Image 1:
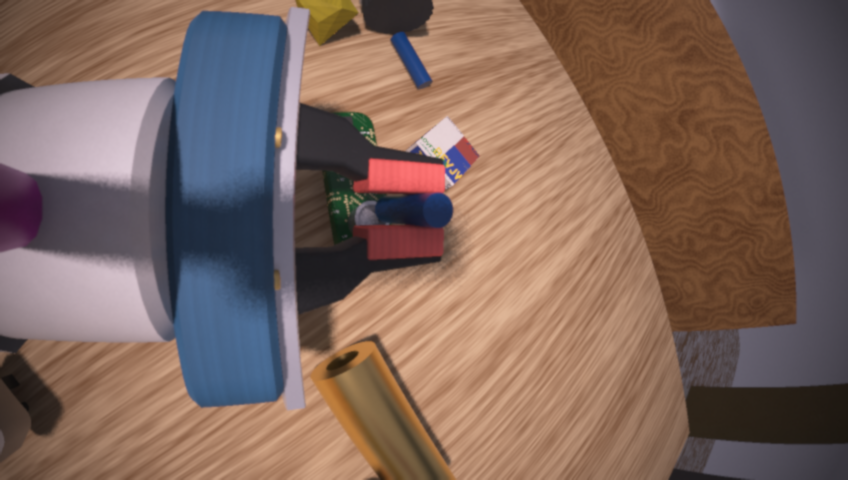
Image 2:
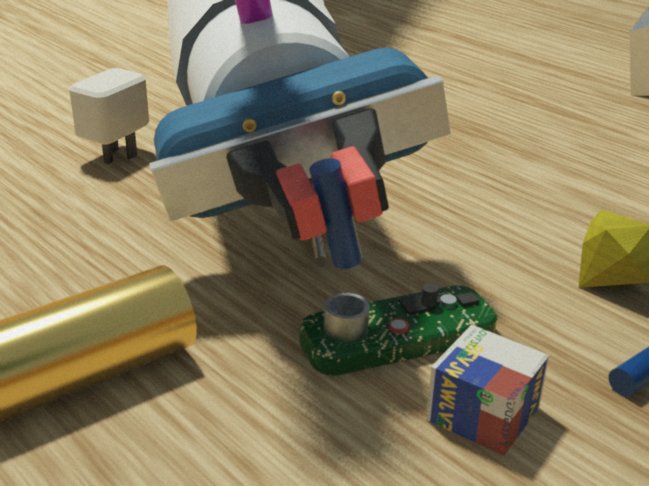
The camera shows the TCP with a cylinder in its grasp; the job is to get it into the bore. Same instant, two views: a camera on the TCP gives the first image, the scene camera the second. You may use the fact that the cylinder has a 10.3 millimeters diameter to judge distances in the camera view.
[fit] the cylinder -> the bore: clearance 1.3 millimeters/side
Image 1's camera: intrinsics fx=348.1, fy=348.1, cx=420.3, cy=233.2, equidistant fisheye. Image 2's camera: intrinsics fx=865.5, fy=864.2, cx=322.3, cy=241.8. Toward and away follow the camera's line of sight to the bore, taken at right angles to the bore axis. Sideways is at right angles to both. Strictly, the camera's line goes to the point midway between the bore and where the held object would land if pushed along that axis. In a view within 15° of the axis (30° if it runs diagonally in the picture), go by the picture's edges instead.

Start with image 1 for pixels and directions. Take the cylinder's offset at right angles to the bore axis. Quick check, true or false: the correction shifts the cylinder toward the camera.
False

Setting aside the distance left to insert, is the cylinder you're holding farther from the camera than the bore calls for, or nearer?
Nearer

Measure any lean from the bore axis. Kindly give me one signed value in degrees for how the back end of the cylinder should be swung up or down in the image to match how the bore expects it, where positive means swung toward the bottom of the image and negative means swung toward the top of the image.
-12°

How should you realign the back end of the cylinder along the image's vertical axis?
Tilt it up

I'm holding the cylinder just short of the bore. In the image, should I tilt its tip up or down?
Down

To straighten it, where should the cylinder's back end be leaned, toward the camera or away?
It should be leaned away from the camera.
